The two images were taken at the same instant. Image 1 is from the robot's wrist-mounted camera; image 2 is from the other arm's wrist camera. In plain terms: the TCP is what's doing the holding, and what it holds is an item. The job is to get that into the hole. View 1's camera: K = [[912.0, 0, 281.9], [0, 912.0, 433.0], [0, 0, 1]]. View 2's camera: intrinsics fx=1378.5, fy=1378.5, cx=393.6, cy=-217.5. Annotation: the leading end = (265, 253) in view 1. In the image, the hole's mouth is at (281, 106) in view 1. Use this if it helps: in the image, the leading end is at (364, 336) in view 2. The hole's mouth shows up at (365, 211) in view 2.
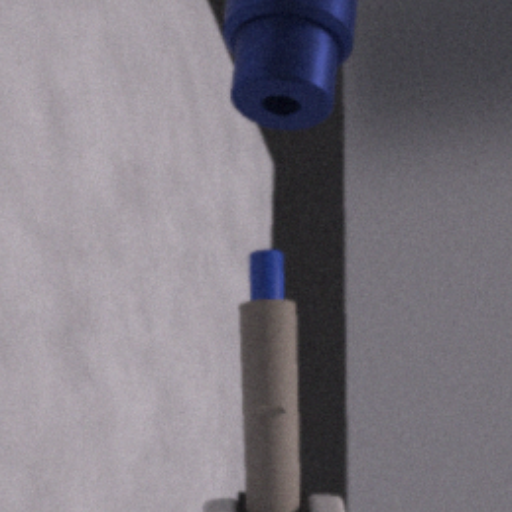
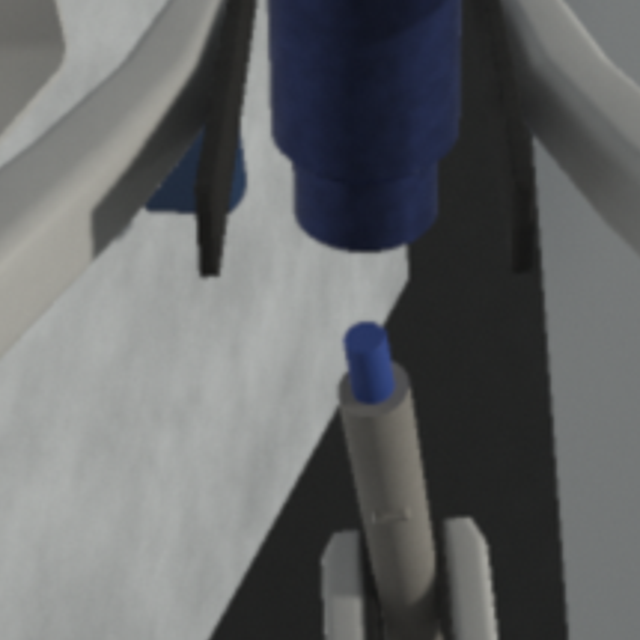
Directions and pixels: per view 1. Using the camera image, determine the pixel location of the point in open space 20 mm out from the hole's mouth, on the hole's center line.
(261, 289)
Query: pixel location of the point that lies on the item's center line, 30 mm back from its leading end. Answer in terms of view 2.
(408, 588)
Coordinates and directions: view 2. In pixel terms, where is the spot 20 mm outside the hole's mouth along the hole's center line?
(366, 424)
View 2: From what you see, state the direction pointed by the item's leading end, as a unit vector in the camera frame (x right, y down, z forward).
[-0.12, -0.91, -0.39]
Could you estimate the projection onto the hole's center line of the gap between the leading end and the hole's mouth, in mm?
14.8 mm
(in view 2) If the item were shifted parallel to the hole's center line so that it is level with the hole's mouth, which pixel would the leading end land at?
(363, 180)
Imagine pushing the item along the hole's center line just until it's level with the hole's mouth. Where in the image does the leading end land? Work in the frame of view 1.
(279, 124)
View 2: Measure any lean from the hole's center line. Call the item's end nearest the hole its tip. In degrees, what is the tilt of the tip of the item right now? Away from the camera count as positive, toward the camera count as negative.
-5°
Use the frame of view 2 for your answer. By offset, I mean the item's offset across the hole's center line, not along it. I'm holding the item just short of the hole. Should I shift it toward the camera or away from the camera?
I should shift it toward the camera.
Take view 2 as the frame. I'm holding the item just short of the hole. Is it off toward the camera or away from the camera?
It's off away from the camera.
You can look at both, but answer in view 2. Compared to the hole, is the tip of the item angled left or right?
Left.
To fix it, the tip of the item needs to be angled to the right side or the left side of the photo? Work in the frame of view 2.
It needs to be angled to the right side.
